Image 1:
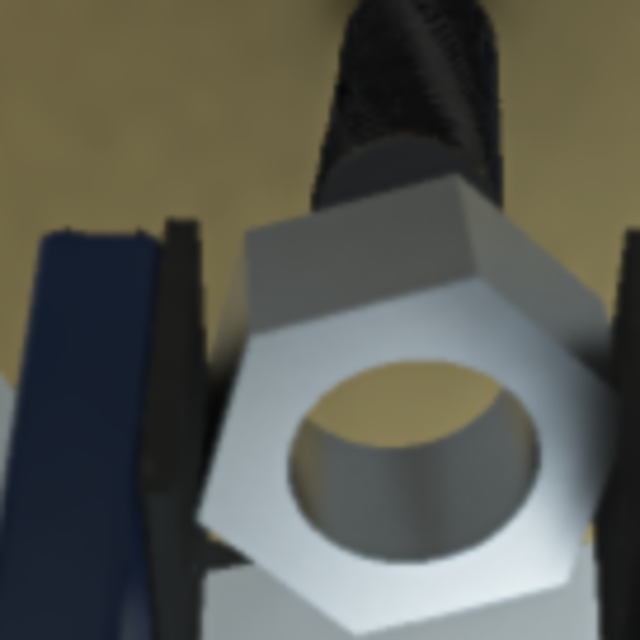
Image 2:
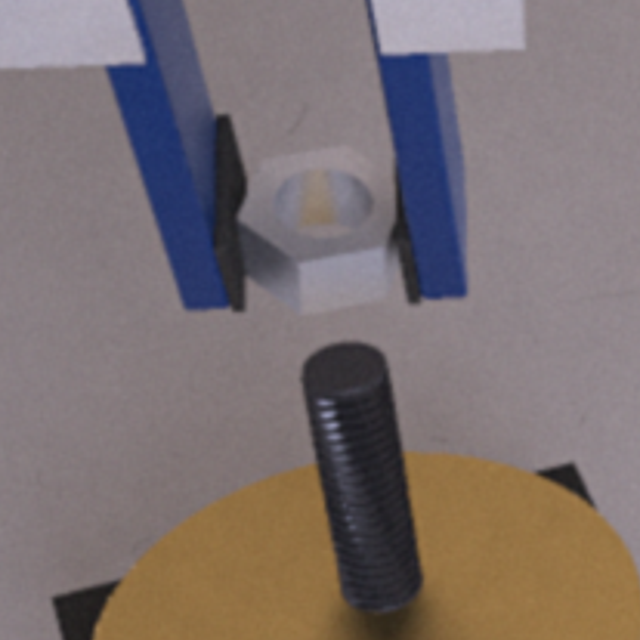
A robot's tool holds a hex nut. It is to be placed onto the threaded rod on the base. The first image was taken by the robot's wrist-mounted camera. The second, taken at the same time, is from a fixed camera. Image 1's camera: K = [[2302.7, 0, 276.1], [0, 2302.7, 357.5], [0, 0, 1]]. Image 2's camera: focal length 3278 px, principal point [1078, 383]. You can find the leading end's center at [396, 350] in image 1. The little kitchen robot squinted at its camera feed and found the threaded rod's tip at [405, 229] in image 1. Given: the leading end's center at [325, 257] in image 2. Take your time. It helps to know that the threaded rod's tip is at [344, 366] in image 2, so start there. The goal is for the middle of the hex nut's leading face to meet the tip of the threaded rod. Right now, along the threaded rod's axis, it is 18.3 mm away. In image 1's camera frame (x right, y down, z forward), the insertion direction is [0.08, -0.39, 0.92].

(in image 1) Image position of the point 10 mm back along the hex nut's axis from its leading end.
[413, 462]
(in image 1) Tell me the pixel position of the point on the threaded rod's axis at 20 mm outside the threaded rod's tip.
[395, 361]
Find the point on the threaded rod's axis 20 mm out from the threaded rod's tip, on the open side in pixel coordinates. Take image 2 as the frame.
[323, 246]
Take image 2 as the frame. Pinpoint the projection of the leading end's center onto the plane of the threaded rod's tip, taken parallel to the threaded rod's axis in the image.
[344, 366]
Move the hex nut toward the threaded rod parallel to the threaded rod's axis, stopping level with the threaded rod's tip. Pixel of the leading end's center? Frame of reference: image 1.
[406, 231]
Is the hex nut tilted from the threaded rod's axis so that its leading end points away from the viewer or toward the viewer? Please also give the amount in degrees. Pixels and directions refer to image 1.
10.0° toward
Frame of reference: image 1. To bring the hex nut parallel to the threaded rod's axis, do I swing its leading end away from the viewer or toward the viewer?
Away
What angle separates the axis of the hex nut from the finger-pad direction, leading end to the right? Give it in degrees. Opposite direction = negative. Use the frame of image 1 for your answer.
-4.7
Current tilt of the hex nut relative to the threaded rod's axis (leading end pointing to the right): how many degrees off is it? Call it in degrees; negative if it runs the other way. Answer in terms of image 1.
-7.2
